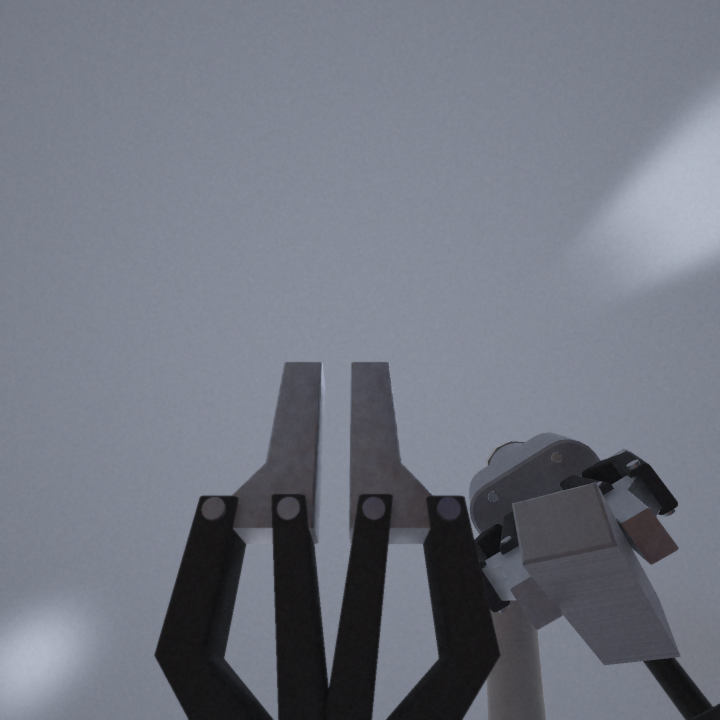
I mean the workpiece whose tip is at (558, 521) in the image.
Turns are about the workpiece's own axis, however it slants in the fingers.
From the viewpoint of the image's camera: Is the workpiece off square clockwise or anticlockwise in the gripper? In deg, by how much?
20° clockwise
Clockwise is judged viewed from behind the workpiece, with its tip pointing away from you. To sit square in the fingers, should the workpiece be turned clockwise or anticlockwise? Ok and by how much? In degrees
20° clockwise
